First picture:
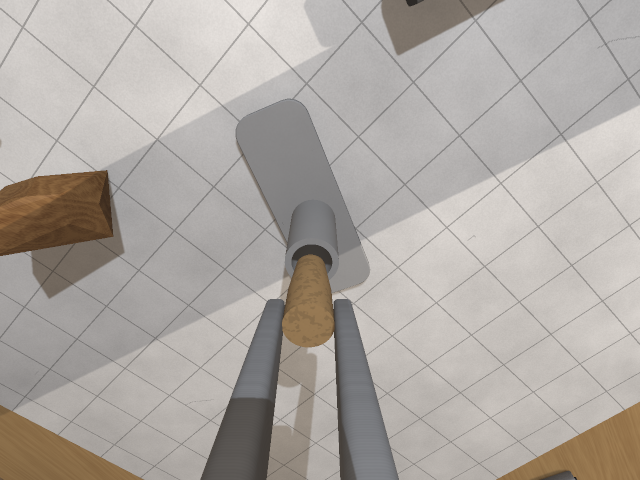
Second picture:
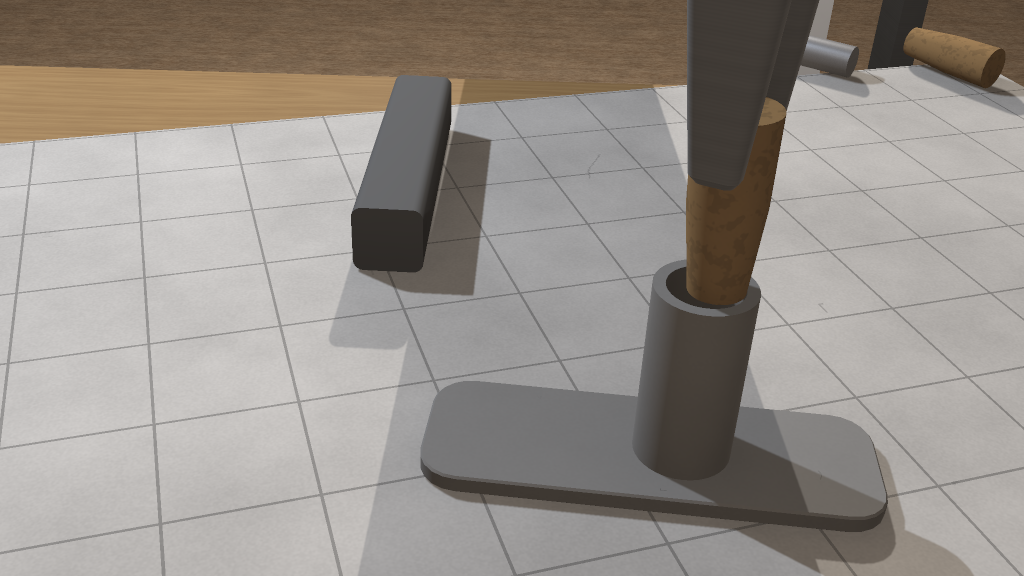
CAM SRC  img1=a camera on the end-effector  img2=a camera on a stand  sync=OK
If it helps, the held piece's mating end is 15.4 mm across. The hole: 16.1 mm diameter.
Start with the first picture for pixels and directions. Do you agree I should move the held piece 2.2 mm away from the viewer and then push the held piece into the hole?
Not yet. That move goes the wrong way. Move the held piece 2.2 mm toward the viewer. Then slide it straight in.
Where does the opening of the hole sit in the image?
[311, 262]
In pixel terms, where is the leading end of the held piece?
[310, 267]
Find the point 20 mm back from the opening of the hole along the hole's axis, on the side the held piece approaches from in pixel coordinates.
[310, 291]
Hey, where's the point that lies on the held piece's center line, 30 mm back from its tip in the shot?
[308, 311]
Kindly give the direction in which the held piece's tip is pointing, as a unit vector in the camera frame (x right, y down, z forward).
[0.00, -0.41, 0.91]
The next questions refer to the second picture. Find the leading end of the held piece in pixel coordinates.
[716, 289]
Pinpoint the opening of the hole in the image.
[706, 286]
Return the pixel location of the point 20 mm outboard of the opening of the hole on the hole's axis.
[721, 196]
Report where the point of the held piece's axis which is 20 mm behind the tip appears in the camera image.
[728, 197]
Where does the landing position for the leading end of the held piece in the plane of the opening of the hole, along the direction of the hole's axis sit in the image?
[716, 290]
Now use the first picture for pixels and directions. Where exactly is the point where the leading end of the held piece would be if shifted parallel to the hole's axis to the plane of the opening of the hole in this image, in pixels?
[310, 267]
